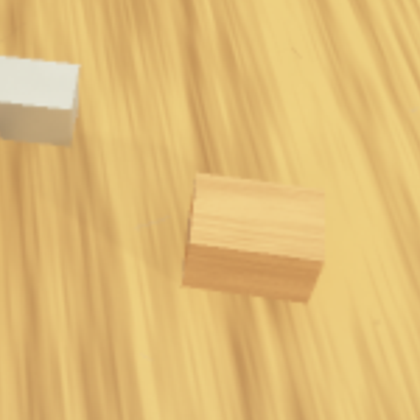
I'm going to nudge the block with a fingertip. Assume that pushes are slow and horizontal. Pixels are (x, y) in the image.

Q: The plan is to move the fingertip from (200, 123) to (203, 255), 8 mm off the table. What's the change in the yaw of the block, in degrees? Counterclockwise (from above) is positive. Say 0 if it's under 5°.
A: 68
